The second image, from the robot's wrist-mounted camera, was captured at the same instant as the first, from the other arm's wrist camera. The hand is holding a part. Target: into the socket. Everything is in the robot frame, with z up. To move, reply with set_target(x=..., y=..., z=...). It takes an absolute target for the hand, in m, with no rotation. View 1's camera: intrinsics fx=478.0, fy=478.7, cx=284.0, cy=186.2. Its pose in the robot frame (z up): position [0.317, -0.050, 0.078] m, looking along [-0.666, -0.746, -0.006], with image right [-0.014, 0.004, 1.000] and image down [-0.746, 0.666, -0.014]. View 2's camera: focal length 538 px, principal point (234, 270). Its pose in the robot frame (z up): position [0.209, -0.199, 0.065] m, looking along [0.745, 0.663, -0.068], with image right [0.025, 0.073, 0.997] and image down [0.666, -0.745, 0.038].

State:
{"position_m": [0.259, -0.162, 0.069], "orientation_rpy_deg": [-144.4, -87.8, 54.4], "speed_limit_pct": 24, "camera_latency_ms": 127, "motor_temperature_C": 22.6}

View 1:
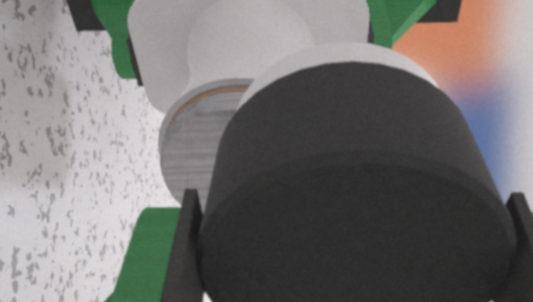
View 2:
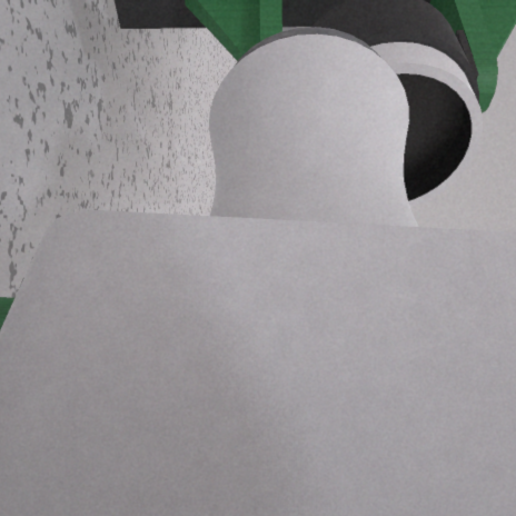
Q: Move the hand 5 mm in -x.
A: set_target(x=0.254, y=-0.162, z=0.069)
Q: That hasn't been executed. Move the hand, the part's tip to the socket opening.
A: set_target(x=0.270, y=-0.157, z=0.086)
